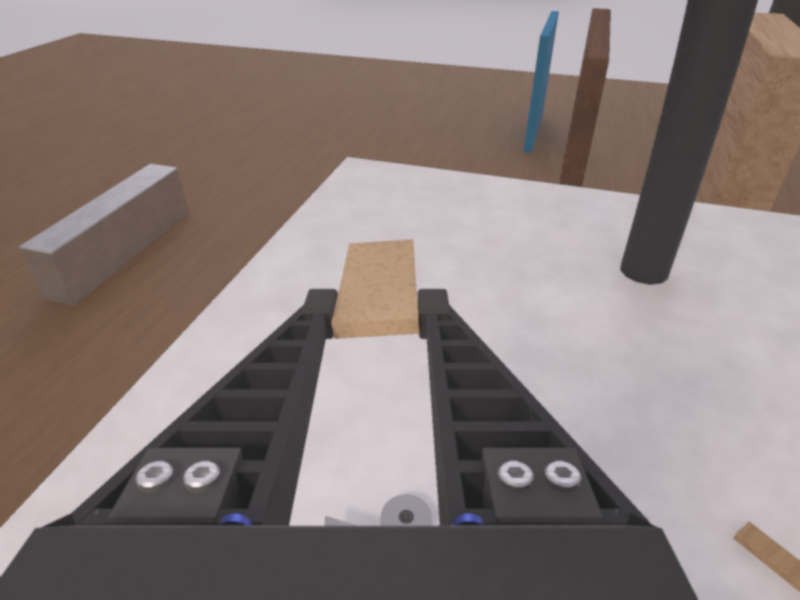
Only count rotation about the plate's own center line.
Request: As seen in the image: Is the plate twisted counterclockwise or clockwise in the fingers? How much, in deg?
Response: counterclockwise, 4°
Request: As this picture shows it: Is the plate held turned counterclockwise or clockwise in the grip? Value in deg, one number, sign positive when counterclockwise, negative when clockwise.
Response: +4
